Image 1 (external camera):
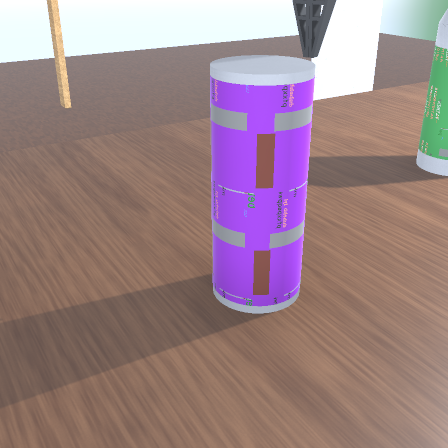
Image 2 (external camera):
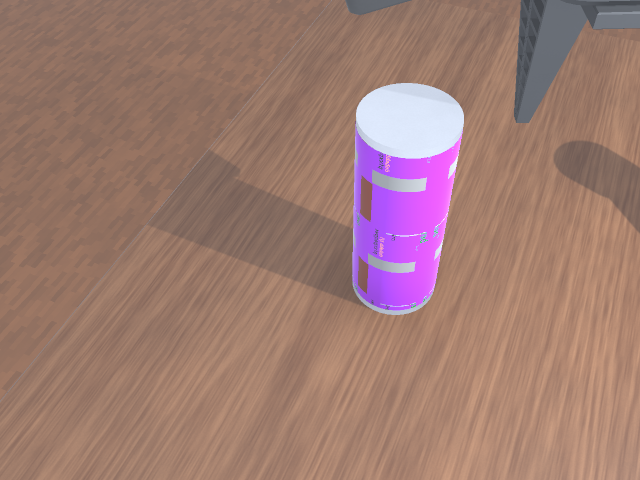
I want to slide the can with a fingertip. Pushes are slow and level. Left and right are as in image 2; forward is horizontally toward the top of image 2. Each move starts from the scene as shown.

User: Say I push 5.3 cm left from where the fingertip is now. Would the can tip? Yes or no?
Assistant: Yes

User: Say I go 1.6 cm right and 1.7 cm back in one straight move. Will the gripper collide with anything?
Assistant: No

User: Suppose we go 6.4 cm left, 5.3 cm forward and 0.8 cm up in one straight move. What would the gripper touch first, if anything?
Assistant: Nothing

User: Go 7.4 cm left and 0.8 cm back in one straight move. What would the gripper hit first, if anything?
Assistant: The can
